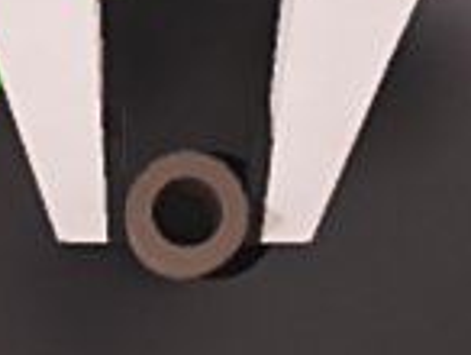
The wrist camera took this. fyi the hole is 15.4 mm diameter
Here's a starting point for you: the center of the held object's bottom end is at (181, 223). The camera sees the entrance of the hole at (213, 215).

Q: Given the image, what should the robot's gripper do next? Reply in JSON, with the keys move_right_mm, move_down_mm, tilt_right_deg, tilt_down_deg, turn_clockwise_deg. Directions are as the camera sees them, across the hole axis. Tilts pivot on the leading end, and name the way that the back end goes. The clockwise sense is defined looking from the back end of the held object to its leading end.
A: {"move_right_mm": 4.0, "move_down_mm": -1.0, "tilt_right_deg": 2, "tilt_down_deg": 0, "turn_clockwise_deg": 0}
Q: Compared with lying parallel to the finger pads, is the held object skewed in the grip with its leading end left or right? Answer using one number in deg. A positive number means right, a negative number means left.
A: -1
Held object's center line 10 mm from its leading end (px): (185, 216)
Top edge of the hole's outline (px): (213, 151)
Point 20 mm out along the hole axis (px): (233, 201)
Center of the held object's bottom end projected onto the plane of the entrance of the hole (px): (180, 224)
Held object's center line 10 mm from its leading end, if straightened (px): (188, 217)
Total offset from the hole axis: 4.1 mm
